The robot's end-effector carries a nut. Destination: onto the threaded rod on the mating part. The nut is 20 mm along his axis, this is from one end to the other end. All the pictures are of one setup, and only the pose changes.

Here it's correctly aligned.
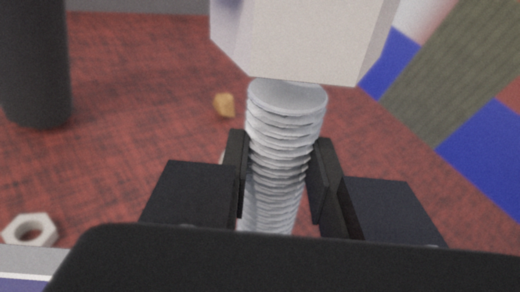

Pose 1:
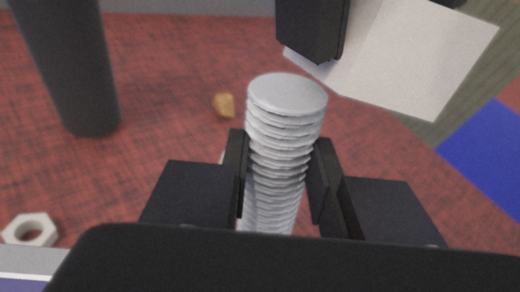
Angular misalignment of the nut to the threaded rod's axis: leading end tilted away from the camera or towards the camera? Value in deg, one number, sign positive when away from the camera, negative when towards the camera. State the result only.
-10

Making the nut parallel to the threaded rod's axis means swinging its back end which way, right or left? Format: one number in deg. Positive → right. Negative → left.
-9
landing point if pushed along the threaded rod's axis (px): (353,100)

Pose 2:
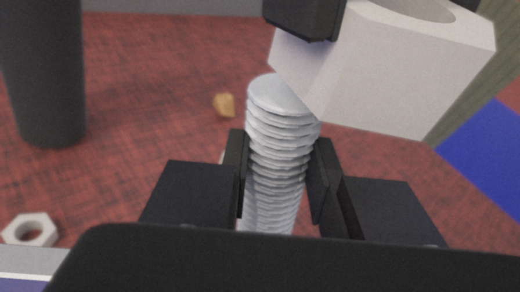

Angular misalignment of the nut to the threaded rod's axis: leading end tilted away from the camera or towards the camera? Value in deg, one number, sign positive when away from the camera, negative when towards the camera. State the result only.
+3

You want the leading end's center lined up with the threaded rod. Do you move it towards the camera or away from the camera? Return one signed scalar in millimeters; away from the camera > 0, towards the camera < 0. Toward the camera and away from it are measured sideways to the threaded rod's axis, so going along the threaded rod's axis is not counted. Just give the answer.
+3.8

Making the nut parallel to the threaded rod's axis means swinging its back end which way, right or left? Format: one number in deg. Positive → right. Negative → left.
-8
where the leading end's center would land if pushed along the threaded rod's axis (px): (344,108)
